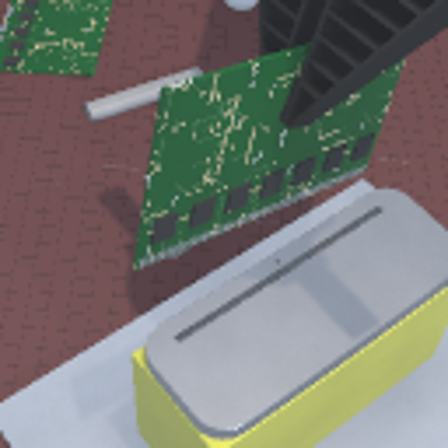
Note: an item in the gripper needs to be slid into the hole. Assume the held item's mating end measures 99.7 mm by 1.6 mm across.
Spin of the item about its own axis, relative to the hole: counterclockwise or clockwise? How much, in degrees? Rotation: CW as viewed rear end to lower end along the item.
1° clockwise

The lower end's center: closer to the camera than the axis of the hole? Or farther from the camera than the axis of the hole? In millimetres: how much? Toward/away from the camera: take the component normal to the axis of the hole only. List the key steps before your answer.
Lower end at [259, 215], hole at [285, 269]
Gap along the axis ≈ 46.2 mm
Pushed straight in, it lands at [250, 294]
Its miss has a component of 29.6 px closer to the camera
Scale that way ≈ 2.22 px/mm
Offset = 29.6 / 2.22 = 13.3 mm
Answer: 13.3 mm closer

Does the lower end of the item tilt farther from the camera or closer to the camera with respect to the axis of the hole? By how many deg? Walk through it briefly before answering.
If it were straight, the item would be seen about 39° from end-on
It's seen about 49° from end-on
Its rear end leans 49 - 39 = 10° farther from the camera, so its lower end points closer to the camera
Answer: 10° closer

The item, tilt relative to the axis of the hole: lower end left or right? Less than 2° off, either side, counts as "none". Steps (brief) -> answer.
Lower end at [259, 215]
50 mm back along its center line: [294, 91]
If it were straight, that would be at [271, 104]
The difference has a component of 20.4 px right
At about 3.5 px/mm, that's 20.4 / 3.5 = 5.8 mm
Its rear end leans asin(5.8 / 50) = 7° that way, so its lower end points left
Answer: Left
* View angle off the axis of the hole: 36°
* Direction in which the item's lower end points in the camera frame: [-0.12, 0.66, 0.74]
